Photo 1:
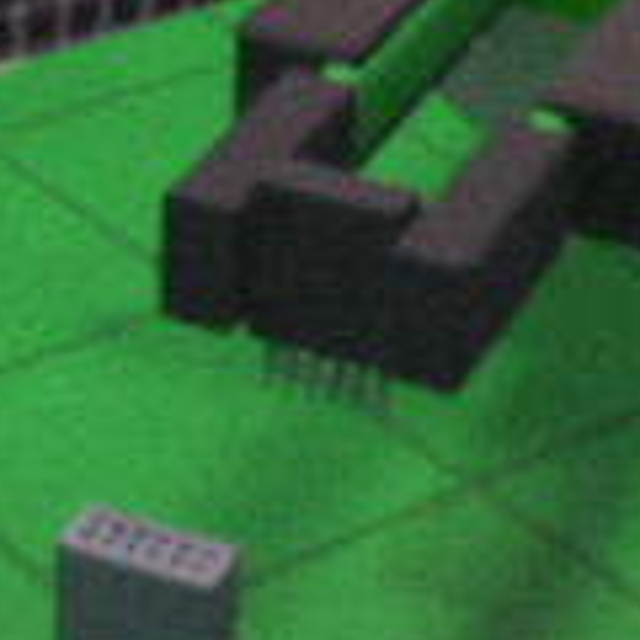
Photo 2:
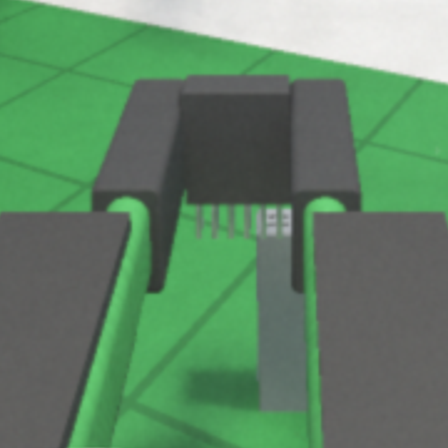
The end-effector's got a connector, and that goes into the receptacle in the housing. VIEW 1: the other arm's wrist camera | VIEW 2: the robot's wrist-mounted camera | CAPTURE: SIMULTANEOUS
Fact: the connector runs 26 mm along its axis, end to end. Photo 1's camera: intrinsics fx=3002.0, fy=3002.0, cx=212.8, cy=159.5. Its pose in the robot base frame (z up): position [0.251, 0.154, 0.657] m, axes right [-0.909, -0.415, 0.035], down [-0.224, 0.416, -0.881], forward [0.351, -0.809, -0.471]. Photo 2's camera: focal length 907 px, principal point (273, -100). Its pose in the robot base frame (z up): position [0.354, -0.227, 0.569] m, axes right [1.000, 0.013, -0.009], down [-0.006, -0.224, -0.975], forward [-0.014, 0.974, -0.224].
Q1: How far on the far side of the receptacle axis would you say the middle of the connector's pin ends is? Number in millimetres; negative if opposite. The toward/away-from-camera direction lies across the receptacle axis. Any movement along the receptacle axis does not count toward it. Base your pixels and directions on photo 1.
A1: 14.0

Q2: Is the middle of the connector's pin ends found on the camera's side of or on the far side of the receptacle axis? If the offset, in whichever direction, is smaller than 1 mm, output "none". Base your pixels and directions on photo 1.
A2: Far side

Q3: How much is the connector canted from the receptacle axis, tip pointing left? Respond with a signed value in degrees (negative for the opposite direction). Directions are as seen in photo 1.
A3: 0
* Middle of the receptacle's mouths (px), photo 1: (148, 543)
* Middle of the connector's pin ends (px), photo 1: (324, 396)
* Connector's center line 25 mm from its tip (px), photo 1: (336, 189)
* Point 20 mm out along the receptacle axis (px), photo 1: (153, 380)
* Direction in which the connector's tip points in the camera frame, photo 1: [-0.03, 0.88, 0.47]
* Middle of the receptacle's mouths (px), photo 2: (306, 219)
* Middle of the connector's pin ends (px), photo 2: (239, 232)
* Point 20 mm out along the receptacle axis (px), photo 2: (306, 119)
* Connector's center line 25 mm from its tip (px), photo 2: (237, 87)
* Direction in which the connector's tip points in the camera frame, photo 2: [0.01, 0.97, 0.23]
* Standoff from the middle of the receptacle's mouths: 10.2 mm
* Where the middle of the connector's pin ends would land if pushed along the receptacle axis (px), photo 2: (240, 289)
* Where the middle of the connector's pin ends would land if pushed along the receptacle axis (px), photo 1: (319, 476)
